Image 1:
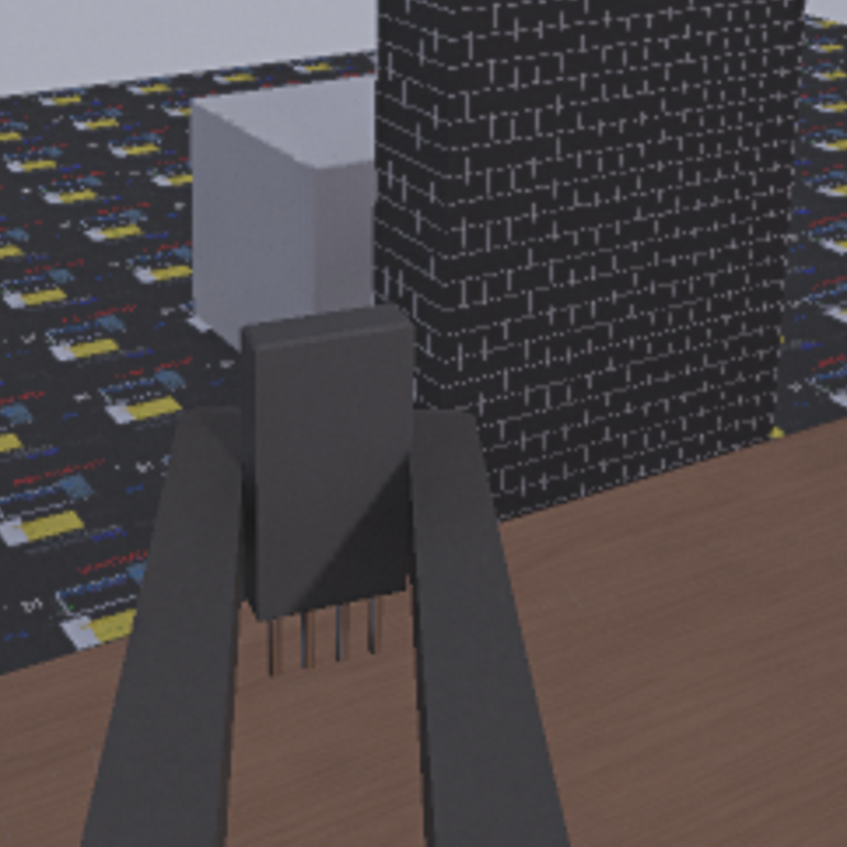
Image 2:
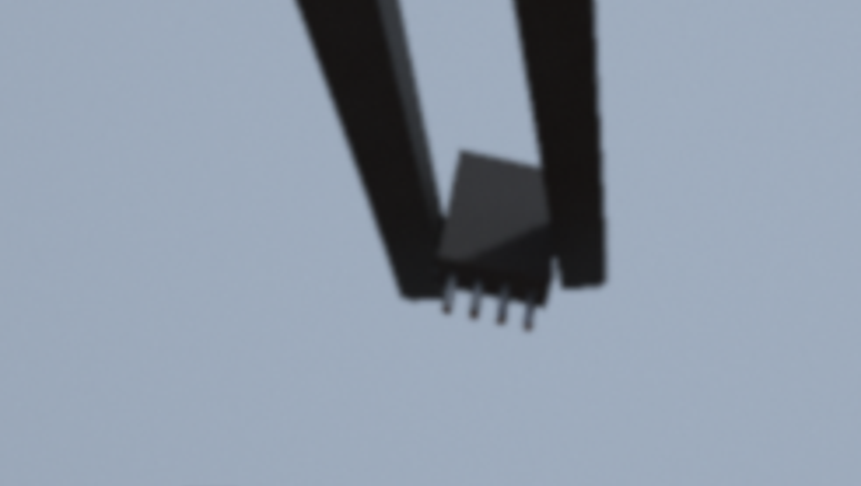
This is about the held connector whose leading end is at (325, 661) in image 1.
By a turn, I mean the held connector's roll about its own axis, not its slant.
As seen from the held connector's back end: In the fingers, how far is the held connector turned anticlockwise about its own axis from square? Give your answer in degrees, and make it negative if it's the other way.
19

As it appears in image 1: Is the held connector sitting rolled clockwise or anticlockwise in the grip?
Anticlockwise

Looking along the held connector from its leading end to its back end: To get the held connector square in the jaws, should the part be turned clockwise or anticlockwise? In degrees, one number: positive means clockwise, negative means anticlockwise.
-19

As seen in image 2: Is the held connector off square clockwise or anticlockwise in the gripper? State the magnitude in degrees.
19° clockwise
